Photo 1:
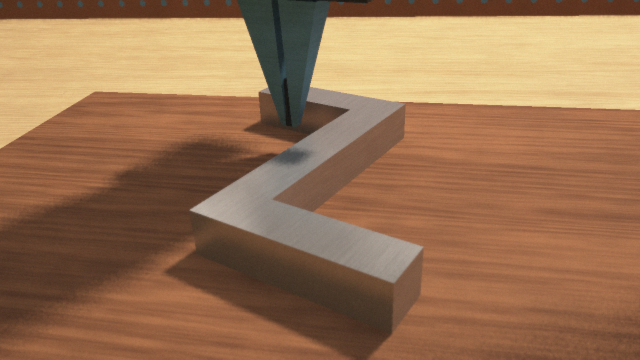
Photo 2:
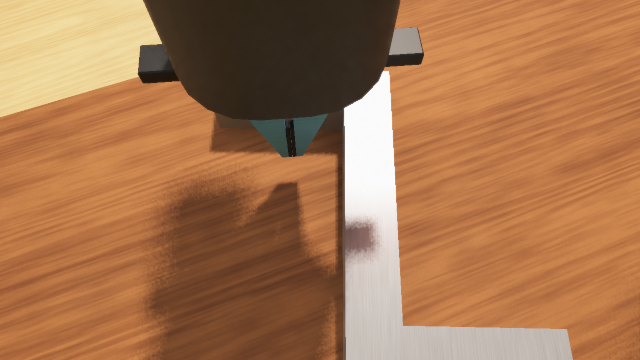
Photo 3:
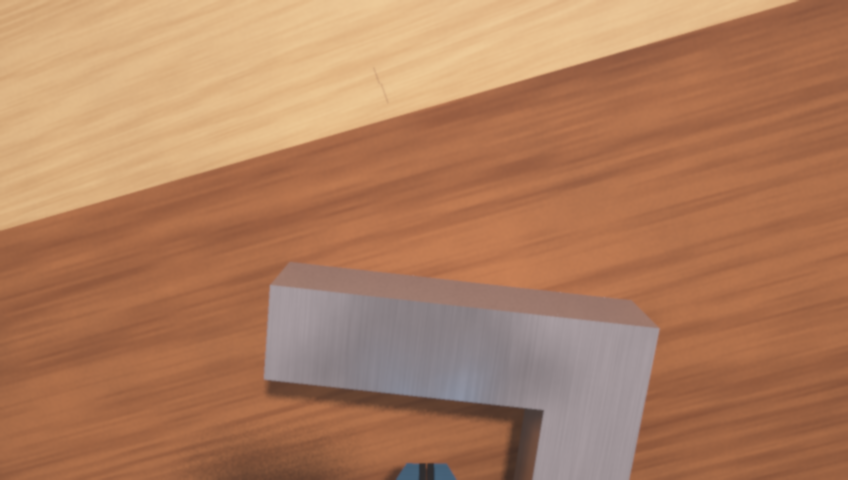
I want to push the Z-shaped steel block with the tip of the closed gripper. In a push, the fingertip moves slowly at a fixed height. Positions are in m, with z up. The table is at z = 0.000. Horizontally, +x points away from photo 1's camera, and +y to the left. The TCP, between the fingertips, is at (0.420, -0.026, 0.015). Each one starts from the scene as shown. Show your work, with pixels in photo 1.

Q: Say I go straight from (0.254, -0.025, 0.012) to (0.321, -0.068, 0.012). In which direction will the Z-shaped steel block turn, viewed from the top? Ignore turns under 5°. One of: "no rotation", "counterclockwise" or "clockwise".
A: Center of mass: (318, 166)
Path: (261, 358) to (390, 224)
Looking along the push, its line passes 0.054 m right of the center of mass.
Pushing on the right turns it counterclockwise.
Answer: counterclockwise

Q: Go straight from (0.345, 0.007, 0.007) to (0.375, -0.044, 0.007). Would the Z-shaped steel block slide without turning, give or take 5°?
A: Center of mass: (318, 166)
Path: (207, 209) to (325, 174)
Looking along the push, its line passes 0.003 m right of the center of mass.
The fingertip meets that side 63° from head-on, so it slides along it, and the force ends up right of the center of mass.
That turns it counterclockwise.
Answer: No.

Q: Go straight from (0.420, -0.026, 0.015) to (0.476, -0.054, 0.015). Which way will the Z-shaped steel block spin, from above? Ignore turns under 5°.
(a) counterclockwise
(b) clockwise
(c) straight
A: Center of mass: (318, 166)
Path: (291, 125) to (339, 90)
Looking along the push, its line passes 0.032 m left of the center of mass.
Pushing on the left turns it clockwise.
Answer: b
